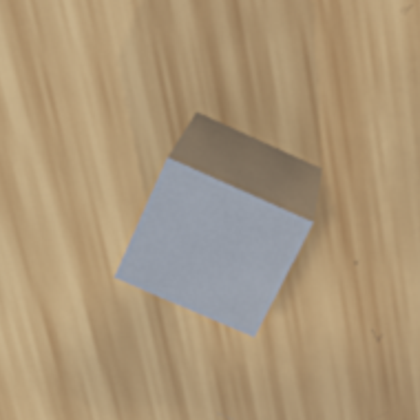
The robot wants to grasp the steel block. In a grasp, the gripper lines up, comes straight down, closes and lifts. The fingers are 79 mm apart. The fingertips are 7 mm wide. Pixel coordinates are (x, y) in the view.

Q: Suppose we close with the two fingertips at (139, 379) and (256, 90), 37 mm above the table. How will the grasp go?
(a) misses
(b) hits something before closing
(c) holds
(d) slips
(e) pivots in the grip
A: a
